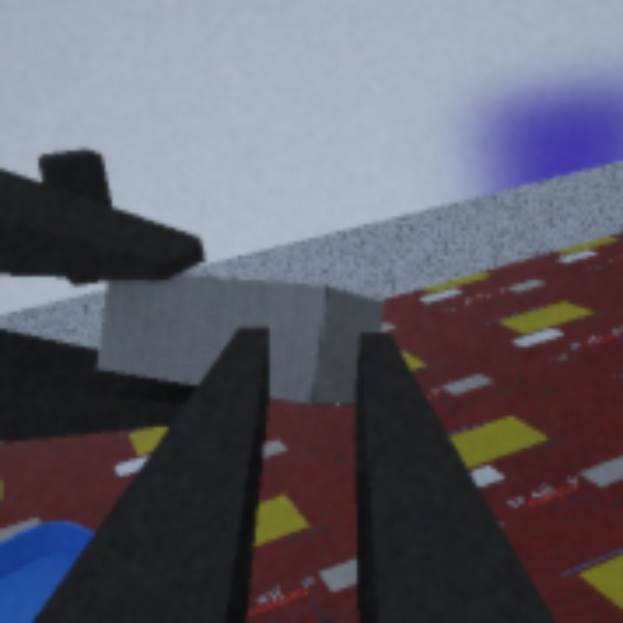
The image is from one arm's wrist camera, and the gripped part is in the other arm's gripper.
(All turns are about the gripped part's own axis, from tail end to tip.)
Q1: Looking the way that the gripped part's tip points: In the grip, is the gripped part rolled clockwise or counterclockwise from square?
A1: Counterclockwise

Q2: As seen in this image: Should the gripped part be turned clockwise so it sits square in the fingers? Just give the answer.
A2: No

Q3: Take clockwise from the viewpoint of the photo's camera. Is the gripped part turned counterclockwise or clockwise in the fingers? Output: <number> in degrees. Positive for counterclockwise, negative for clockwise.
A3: -27

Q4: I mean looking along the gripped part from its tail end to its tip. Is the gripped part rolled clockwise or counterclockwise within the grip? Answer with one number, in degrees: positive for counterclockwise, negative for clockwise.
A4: +27
